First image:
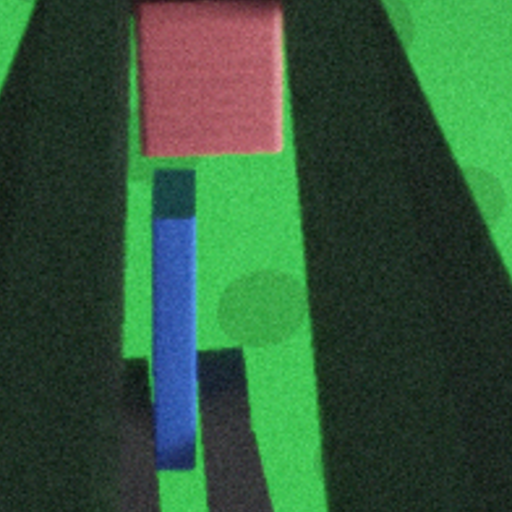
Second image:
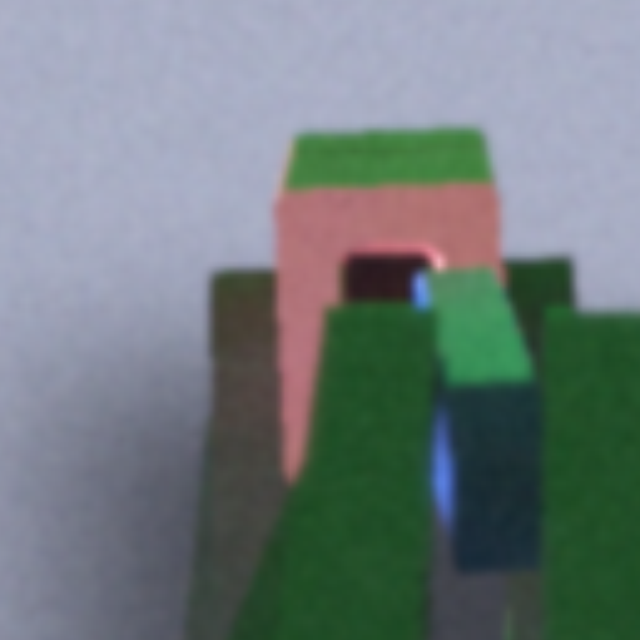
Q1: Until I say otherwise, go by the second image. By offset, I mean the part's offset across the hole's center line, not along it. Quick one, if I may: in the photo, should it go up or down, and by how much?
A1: Down, 1.2 mm

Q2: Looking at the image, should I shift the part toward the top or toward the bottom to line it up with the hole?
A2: Shift it toward the bottom of the image.

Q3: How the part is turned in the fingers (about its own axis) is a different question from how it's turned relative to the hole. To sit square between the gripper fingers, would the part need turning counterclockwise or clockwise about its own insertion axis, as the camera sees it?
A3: Clockwise

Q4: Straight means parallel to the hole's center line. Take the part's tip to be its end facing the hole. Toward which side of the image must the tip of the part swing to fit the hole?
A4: Right

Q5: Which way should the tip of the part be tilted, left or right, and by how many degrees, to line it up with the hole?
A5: Right, 2 degrees

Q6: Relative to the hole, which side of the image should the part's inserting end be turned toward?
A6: Right

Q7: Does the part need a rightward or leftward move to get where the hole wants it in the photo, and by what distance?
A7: Leftward, 3.2 mm

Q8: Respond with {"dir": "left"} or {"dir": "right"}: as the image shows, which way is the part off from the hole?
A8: {"dir": "right"}

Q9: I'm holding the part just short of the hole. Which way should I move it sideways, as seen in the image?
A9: Left.
